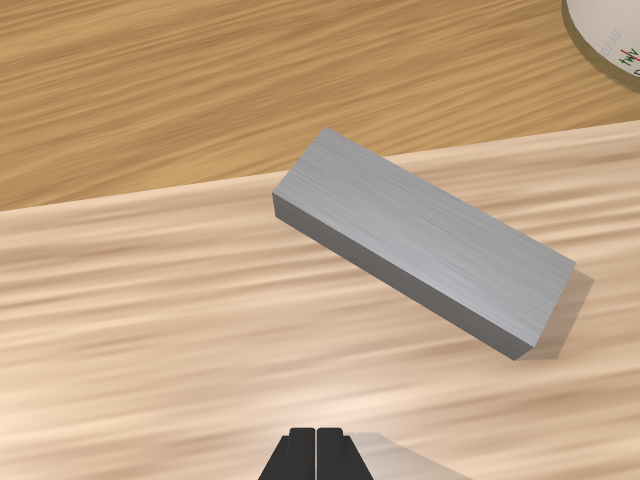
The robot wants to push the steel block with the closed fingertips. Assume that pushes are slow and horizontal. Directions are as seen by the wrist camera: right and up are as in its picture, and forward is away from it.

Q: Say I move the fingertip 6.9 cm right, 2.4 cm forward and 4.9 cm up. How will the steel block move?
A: It slides, and turns counterclockwise by about 40° (seen from above).

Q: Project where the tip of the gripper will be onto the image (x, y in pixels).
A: [566, 253]
